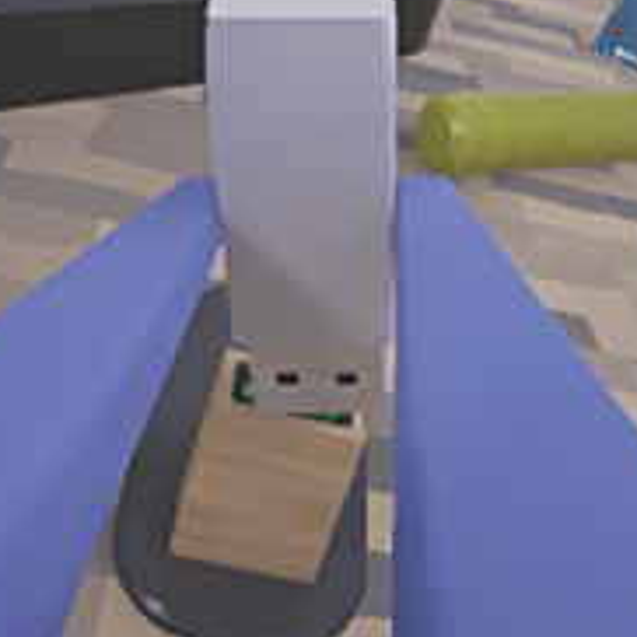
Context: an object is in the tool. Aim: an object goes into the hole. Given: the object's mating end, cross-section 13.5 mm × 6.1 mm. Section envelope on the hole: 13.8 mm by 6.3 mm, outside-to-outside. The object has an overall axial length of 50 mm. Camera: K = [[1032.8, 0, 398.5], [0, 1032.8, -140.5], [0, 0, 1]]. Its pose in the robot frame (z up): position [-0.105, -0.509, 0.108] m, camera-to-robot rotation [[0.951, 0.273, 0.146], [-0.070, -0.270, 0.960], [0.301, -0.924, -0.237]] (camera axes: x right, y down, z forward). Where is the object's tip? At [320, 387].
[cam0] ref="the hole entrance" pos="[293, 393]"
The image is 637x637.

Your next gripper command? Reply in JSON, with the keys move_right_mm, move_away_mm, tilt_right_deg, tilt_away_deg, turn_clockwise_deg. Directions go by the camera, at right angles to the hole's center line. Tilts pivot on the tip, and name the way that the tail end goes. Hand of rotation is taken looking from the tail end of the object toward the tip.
{"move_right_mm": -2.6, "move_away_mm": 4.6, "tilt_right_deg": 15, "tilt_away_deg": 15, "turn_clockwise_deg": 0}

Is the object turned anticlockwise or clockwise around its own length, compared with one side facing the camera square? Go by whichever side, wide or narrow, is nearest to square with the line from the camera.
Clockwise

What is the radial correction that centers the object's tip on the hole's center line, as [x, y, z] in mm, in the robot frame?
[-1.4, 5.1, 0.0]

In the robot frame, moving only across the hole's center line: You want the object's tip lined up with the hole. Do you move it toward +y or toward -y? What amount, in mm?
5.1 mm +y

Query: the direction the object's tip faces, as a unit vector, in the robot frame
[0.31, 0.18, -0.93]

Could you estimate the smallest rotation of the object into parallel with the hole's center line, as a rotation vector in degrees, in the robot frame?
[-10, 18, 0]

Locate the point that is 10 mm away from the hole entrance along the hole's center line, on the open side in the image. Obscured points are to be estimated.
[319, 319]

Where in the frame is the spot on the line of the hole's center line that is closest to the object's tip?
[308, 350]

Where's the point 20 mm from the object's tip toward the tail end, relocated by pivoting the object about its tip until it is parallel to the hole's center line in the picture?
[377, 228]

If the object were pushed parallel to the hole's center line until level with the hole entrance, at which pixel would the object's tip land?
[305, 432]
